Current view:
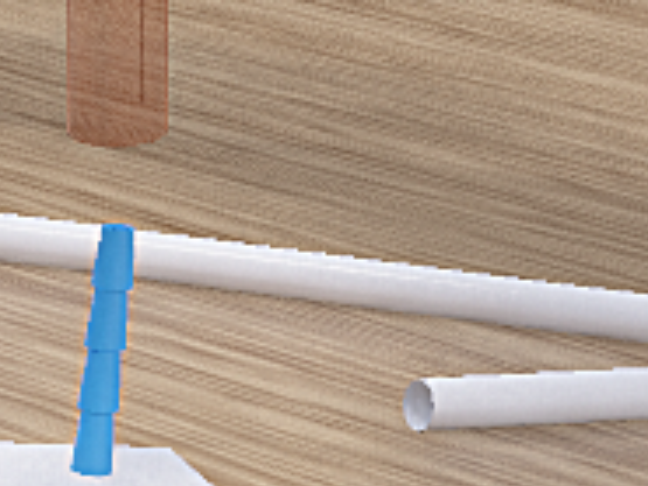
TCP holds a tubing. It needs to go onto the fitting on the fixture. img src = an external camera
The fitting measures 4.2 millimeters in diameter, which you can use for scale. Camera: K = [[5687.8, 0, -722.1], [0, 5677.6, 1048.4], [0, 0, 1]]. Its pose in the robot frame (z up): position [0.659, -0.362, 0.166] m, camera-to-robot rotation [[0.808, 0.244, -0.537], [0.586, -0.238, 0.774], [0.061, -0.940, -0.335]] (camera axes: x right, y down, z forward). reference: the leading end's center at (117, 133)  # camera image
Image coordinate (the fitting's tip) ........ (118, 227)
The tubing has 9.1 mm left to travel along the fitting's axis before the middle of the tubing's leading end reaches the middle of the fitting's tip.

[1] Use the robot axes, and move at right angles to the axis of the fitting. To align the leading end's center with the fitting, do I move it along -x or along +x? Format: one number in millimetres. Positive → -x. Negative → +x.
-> -1

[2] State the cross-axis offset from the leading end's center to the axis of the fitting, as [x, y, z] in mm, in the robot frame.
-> [1.3, -0.1, 0.0]

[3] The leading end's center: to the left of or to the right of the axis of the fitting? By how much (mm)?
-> left, 1 mm

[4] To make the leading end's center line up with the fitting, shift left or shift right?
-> right

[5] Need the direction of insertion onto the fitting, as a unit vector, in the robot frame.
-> [0.00, 0.00, -1.00]

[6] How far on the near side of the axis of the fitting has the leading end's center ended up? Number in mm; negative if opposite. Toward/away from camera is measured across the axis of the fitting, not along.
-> -1

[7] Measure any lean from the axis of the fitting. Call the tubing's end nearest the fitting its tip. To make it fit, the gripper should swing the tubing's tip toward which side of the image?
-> Left

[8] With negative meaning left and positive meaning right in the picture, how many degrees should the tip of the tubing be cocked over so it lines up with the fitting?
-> -6°

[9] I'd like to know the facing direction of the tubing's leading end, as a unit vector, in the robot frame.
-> [0.02, 0.18, -0.98]

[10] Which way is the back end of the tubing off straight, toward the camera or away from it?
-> Toward the camera, by 9°.

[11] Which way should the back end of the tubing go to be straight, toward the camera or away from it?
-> Away from the camera, by 9°.

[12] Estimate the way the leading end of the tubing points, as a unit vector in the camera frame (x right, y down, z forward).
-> [0.06, 0.89, 0.45]

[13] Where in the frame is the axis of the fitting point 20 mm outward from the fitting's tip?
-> (141, 24)

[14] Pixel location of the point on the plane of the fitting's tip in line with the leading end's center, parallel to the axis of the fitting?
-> (107, 224)

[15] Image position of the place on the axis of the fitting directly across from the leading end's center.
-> (128, 135)

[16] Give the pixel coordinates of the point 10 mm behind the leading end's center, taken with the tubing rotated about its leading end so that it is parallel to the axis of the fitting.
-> (128, 31)
